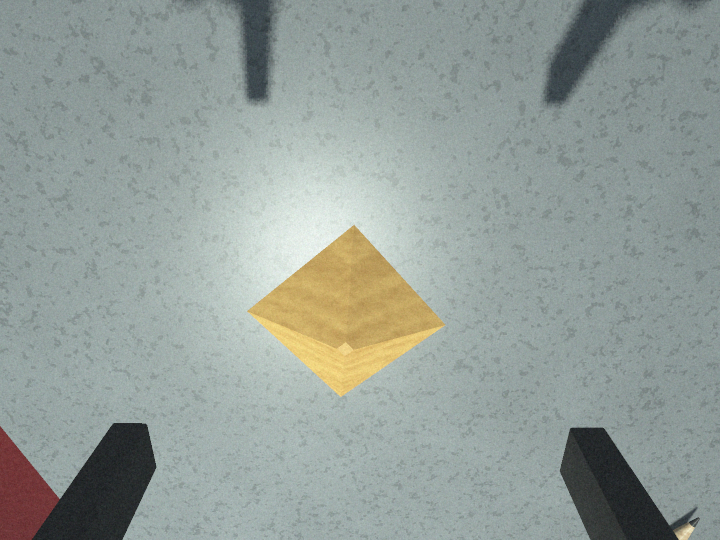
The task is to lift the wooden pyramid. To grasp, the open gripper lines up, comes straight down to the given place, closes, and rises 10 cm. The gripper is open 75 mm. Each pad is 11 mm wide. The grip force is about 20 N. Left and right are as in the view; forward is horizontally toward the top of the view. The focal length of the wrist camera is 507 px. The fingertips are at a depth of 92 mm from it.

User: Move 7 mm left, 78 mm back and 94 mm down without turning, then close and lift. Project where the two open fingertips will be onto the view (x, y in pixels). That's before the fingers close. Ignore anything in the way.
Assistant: (252, 418) and (433, 420)

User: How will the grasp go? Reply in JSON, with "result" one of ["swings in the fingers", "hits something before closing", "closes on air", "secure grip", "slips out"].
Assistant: {"result": "closes on air"}
